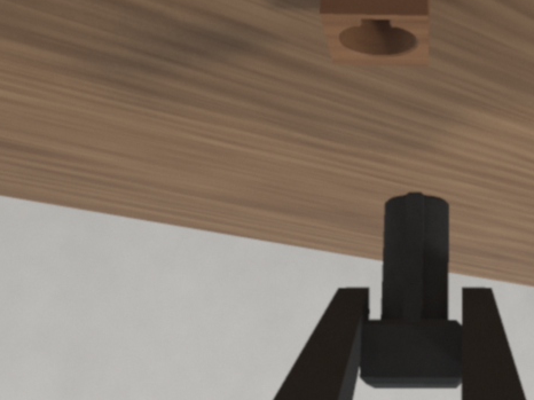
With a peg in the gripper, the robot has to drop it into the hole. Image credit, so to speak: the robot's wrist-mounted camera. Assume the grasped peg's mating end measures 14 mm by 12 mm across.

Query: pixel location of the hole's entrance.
(377, 41)

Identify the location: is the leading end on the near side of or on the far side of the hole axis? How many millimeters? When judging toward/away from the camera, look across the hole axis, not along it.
16.9 mm to the far side

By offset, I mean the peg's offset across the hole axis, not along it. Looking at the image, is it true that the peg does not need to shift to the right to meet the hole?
Yes

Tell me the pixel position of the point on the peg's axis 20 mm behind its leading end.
(414, 311)

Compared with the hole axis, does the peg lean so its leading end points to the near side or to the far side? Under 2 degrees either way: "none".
none

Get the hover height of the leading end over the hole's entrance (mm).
24.6

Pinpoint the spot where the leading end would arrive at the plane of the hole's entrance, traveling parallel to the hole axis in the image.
(419, 78)

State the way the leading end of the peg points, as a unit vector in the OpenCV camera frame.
[0.00, -0.94, 0.33]

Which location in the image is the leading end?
(417, 201)

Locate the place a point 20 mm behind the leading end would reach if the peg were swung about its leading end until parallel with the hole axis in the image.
(414, 311)
